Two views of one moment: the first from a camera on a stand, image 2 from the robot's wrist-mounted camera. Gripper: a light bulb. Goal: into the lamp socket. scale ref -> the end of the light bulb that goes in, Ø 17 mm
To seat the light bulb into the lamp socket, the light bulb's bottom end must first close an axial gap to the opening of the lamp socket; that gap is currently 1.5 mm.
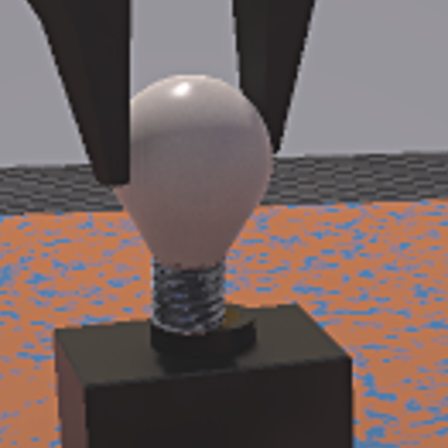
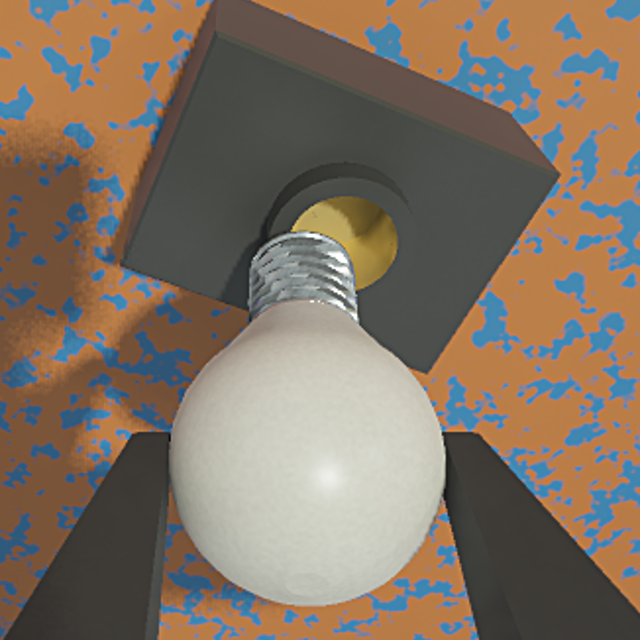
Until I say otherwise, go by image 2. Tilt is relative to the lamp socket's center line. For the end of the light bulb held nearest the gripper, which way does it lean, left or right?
left
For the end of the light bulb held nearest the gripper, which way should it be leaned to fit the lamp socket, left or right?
right
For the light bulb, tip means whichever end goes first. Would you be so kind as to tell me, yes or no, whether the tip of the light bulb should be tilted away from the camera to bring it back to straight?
Yes
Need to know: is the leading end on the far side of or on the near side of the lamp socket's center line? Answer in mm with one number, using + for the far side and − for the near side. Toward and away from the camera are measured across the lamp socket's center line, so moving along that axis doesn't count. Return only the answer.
+2.0
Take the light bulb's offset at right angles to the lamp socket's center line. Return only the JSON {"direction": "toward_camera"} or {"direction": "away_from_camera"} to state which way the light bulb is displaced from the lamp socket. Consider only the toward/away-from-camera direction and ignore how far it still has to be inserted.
{"direction": "away_from_camera"}
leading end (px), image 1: (187, 319)
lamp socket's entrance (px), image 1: (202, 316)
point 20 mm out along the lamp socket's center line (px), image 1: (199, 230)
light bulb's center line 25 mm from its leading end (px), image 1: (189, 215)
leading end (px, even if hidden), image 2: (302, 269)
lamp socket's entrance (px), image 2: (342, 246)
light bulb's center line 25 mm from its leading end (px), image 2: (303, 384)
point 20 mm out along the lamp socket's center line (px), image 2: (358, 313)
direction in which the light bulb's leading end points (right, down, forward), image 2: [0.05, -0.64, 0.76]
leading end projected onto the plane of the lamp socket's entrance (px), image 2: (301, 264)
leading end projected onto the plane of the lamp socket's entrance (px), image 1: (187, 326)
